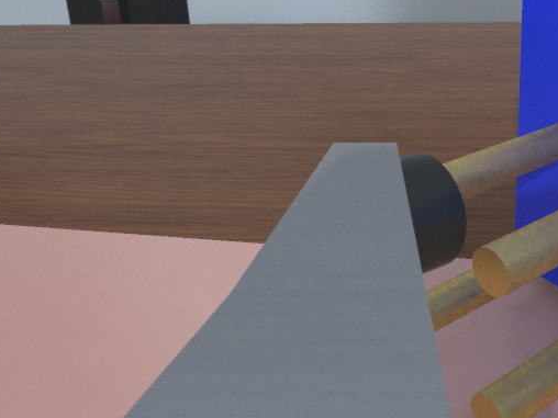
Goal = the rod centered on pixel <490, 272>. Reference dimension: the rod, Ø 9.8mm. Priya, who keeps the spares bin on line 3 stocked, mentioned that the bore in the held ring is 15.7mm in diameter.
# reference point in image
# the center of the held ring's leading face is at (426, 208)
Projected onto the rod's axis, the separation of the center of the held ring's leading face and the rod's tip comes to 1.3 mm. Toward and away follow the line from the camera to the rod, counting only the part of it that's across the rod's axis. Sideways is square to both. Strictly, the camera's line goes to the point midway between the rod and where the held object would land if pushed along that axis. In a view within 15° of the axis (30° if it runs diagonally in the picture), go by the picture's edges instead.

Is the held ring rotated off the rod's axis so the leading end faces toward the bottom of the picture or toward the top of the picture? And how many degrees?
down, 3°
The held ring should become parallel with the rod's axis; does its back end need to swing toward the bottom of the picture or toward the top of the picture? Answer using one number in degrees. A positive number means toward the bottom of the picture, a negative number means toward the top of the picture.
3
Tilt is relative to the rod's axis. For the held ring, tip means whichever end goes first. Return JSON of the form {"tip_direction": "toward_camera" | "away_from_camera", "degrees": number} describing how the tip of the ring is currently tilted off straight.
{"tip_direction": "away_from_camera", "degrees": 5}
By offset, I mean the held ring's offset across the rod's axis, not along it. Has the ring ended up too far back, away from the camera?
Yes
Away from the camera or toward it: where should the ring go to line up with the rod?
Toward it
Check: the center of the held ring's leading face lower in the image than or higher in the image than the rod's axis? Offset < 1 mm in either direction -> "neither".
higher
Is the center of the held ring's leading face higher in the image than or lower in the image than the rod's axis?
higher
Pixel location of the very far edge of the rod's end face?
(475, 277)
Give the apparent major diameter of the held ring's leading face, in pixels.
116 px
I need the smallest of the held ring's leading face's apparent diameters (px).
72 px
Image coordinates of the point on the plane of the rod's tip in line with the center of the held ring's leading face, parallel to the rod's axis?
(431, 207)
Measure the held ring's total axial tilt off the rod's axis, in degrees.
6°
